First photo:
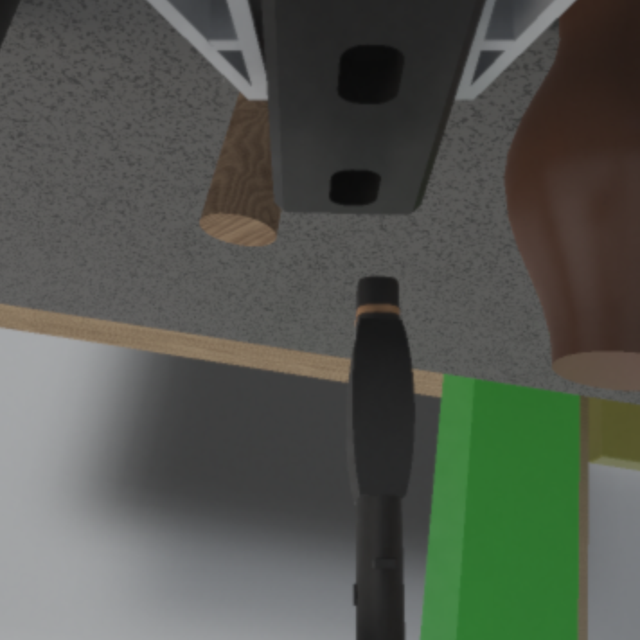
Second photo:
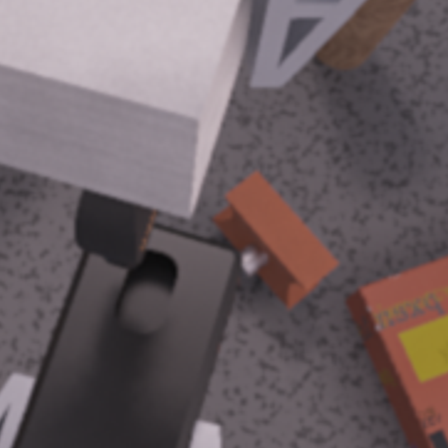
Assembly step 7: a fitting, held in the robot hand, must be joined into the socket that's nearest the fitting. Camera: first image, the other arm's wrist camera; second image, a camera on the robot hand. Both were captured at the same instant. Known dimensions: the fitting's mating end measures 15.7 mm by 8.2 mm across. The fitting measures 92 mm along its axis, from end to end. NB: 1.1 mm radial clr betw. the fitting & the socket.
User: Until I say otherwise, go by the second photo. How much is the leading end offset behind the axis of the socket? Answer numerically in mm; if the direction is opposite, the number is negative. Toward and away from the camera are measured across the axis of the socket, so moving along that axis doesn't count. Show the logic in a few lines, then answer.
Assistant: The second photo: leading end at (129, 230), socket at (147, 290)
The first photo: leading end at (376, 288), socket at (354, 188)
Let g be the gap along the axis, d the offset away from the second photo's camera, and s the offset to the right in the second photo
s ≈ -3.3 mm
In the second photo it looks 11.1 mm out along the axis: 0.32 g + 0.95 d + 0.02 s = 11.1
In the first photo it looks 20.1 mm out along the axis: 0.91 g + 0.41 d + 0.11 s = 20.1
Solving: g = 20.3 mm, d = 4.9 mm
Answer: 4.9

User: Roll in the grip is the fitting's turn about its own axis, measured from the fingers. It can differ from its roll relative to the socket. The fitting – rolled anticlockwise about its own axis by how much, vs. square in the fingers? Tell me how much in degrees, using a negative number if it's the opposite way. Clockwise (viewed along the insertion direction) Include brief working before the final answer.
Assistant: Across its leading end, its midline runs from (110, 225) to (149, 236)
Square in the fingers, that would run from (109, 231) to (150, 230)
So it's rolled about 19° clockwise
Answer: -19
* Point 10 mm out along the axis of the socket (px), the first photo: (354, 233)
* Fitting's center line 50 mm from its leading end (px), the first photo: (379, 568)
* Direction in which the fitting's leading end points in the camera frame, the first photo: [0.00, -0.88, 0.48]
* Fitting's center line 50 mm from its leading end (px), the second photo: (126, 107)
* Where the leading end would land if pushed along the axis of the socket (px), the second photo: (130, 267)
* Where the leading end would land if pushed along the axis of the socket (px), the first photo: (375, 196)

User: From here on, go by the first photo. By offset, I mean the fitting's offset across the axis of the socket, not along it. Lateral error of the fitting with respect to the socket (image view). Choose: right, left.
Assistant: Right

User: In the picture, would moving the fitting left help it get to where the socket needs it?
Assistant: Yes
